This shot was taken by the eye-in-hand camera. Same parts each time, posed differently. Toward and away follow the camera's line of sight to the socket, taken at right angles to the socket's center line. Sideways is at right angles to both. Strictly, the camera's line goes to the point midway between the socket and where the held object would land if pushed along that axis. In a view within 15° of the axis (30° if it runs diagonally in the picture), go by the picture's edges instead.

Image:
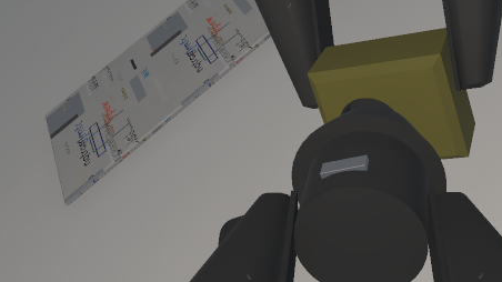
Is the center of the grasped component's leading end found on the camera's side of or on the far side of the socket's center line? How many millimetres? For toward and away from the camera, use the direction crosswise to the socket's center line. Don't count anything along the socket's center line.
Camera's side, 5.1 mm
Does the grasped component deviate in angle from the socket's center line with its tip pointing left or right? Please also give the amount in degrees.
Left, 9°

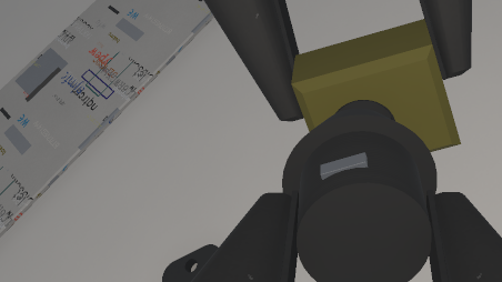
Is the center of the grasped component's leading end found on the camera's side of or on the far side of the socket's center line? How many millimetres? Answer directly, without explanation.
Camera's side, 1.2 mm
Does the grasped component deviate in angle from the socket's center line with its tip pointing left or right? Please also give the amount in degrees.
Left, 1°

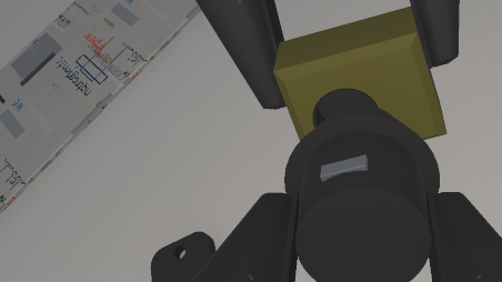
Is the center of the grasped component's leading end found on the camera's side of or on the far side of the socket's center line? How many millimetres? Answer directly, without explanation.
Far side, 1.4 mm
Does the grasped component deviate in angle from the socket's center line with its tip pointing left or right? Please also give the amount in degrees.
0°

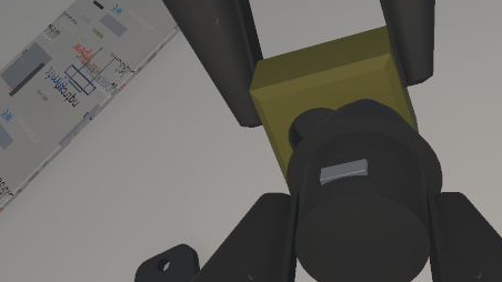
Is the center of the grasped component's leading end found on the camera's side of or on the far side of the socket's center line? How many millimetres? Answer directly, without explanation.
Camera's side, 5.6 mm
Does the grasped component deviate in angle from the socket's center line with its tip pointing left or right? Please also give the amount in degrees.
Right, 2°

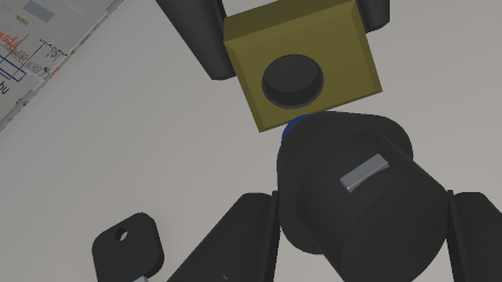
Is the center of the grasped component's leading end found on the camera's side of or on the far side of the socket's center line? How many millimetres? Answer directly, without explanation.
Far side, 2.2 mm
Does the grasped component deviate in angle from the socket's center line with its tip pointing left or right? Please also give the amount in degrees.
Left, 21°

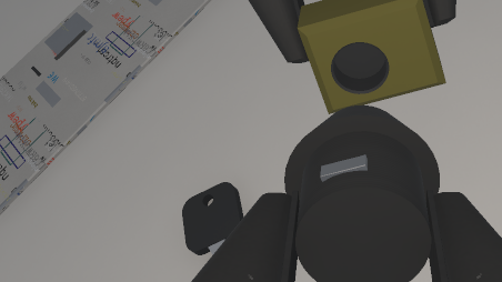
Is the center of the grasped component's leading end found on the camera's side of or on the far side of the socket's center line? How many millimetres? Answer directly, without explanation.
0.0 mm
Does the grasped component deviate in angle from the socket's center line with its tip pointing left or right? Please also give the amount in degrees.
0°

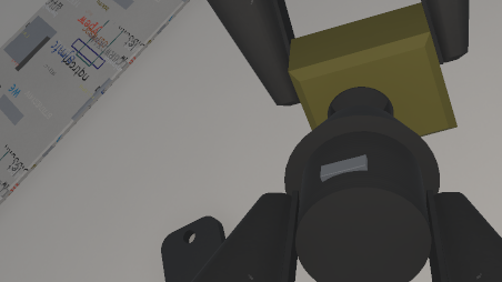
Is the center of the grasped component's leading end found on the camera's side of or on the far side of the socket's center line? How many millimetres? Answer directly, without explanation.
Far side, 0.1 mm
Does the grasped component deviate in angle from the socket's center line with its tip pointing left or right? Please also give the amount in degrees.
Right, 2°
